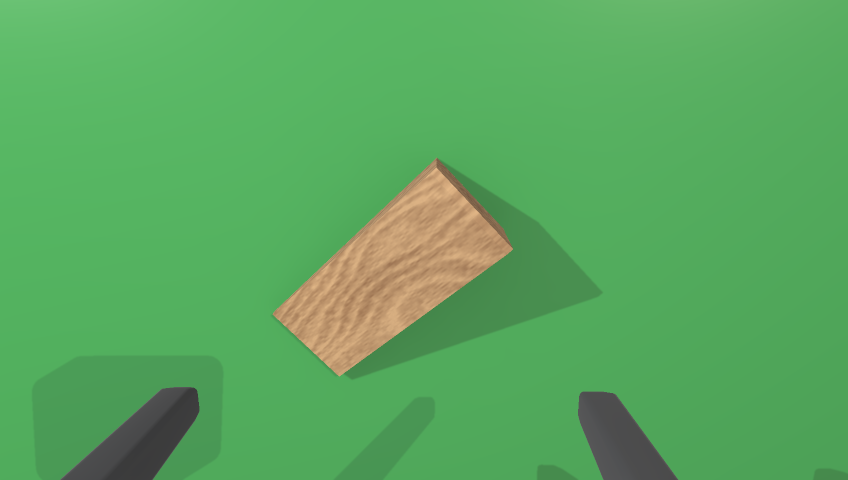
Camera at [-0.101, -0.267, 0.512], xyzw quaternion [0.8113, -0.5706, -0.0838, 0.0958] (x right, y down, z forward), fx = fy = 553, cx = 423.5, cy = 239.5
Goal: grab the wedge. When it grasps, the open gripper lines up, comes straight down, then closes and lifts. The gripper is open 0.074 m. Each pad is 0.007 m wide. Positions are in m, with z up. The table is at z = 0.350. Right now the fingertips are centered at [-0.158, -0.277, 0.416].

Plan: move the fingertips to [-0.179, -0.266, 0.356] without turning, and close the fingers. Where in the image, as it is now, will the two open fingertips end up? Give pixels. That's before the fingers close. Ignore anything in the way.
[232, 345] and [472, 347]

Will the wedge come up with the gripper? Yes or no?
No

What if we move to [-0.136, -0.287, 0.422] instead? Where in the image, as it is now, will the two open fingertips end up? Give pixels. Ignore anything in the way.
[270, 335] and [696, 338]

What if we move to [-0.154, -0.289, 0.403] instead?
[282, 370] and [623, 374]

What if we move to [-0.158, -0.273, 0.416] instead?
[181, 395] and [562, 399]

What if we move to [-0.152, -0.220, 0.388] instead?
[24, 242] and [336, 243]
